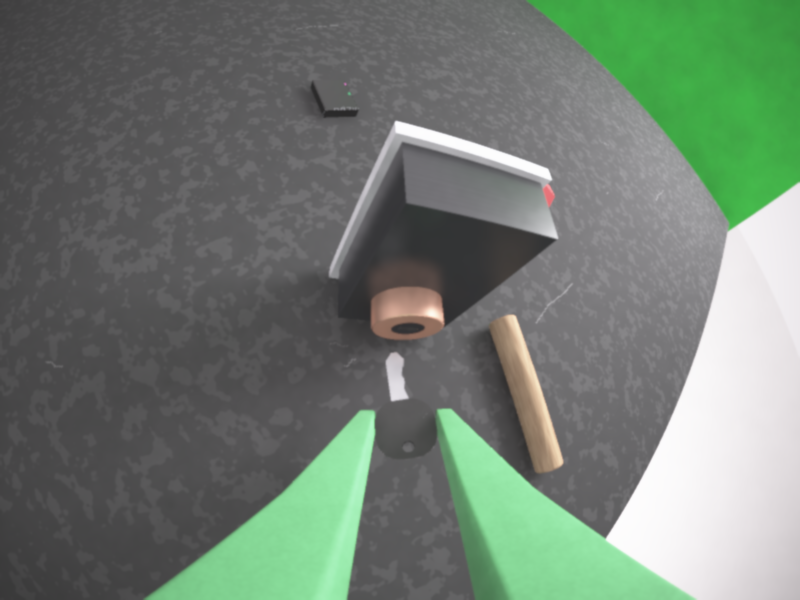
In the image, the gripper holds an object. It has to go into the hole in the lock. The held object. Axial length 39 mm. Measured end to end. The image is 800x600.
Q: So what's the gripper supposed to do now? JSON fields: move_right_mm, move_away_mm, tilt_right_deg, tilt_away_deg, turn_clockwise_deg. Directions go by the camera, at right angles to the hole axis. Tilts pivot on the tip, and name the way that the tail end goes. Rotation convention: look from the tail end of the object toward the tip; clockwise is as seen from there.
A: {"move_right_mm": 5.6, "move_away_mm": -2.9, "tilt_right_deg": -6, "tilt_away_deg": 7, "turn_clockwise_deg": 21}

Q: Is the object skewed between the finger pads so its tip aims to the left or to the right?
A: left

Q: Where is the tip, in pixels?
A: (393, 354)

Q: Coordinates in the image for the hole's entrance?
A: (407, 328)

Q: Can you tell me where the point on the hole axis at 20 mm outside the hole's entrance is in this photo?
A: (410, 381)

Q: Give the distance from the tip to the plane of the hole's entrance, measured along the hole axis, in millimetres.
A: 8.8 mm

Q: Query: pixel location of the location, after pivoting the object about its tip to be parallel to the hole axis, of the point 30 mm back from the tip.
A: (397, 434)

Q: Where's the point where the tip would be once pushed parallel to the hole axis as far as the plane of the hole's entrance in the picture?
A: (393, 331)
